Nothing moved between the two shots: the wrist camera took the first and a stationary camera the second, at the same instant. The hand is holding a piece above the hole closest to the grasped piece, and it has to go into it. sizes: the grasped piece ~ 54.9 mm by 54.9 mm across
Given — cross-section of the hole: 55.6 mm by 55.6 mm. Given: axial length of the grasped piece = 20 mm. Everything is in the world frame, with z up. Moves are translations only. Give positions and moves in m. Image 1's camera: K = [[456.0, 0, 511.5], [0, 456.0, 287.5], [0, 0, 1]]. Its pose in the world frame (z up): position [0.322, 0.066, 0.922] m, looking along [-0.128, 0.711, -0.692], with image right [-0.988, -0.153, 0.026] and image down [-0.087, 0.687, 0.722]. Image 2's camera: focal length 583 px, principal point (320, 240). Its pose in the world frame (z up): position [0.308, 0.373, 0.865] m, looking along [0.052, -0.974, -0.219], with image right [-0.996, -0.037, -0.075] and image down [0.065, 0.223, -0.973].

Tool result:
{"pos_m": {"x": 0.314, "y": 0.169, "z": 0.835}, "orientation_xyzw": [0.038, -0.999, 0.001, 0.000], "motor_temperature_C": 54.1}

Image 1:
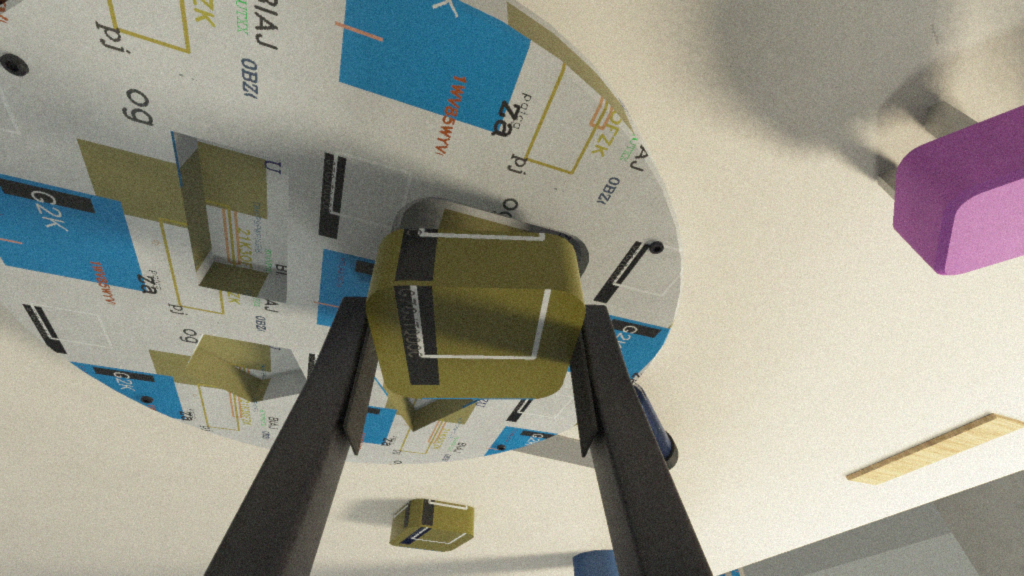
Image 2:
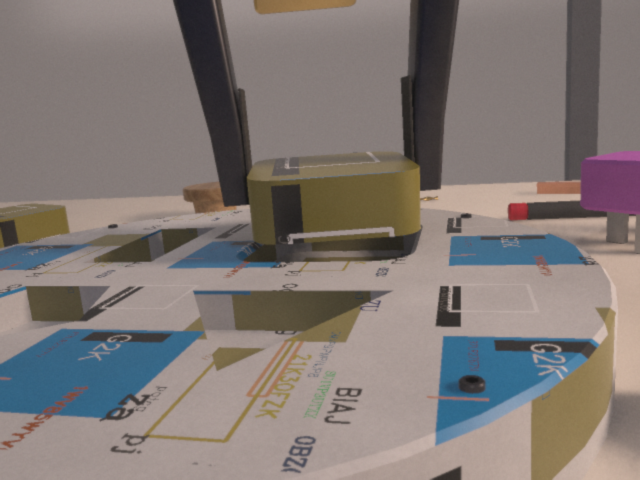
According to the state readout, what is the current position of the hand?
{"x": 0.314, "y": 0.169, "z": 0.835}
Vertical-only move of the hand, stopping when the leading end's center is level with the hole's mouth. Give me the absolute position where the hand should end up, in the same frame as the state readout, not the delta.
{"x": 0.314, "y": 0.169, "z": 0.828}
